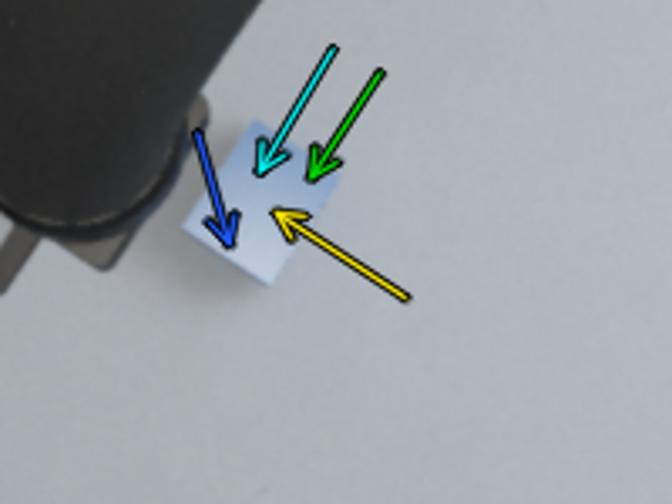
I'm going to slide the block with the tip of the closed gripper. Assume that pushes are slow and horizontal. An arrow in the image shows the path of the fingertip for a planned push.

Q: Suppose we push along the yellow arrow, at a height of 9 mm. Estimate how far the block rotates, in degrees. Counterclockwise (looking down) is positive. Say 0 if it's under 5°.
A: 0
